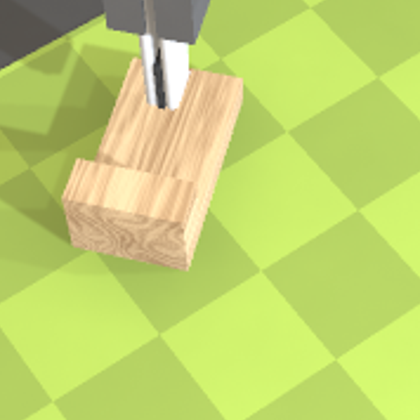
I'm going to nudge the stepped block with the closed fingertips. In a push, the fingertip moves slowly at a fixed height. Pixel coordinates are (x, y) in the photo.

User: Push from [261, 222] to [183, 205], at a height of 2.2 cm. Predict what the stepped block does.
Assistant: It slides, and turns clockwise by about 10° (seen from above).
